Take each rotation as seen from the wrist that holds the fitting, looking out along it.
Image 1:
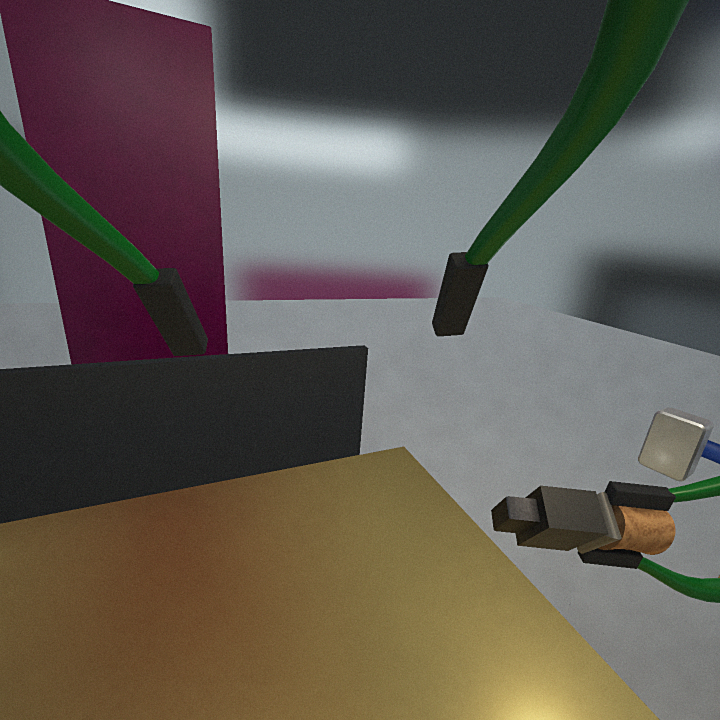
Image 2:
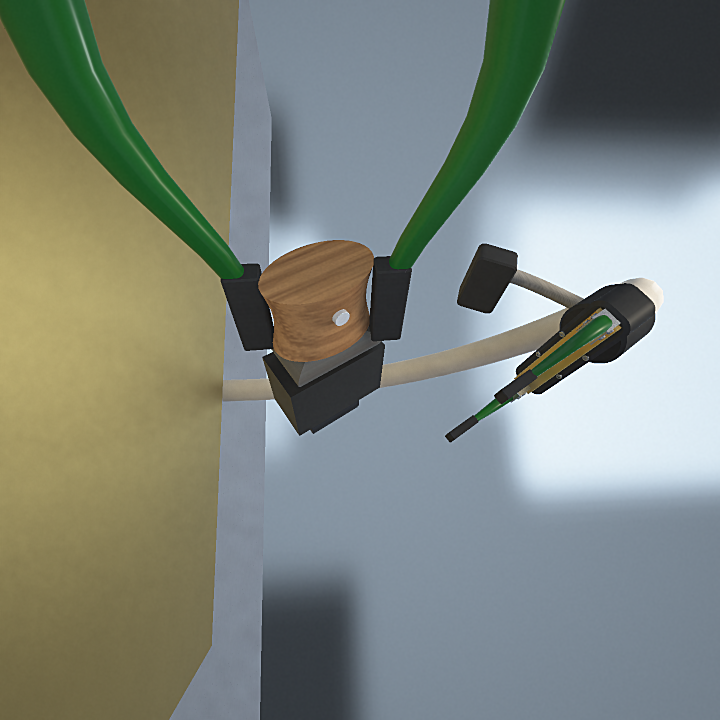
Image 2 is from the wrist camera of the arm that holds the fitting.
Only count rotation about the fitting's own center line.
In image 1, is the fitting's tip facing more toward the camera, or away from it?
Toward
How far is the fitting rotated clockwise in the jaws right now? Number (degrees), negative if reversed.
-29
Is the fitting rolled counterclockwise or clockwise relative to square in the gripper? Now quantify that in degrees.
29° counterclockwise
